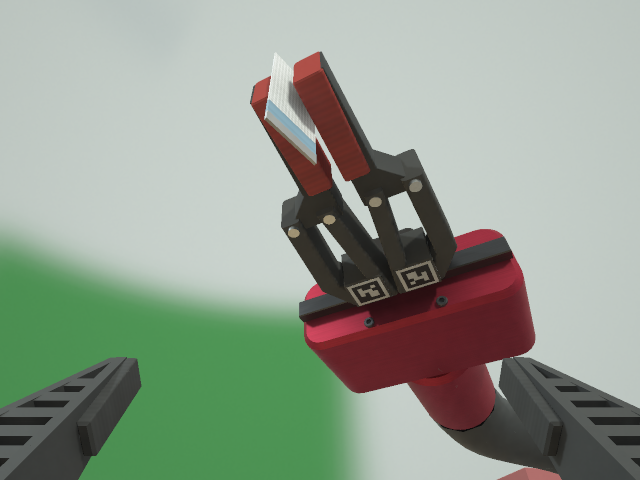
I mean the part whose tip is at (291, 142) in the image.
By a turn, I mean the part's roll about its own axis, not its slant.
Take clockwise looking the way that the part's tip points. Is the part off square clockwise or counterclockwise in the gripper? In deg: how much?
clockwise, 16°
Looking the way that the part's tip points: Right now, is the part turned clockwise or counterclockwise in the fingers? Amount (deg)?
clockwise, 16°
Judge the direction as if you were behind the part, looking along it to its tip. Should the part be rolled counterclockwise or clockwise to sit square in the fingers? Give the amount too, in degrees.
counterclockwise, 16°
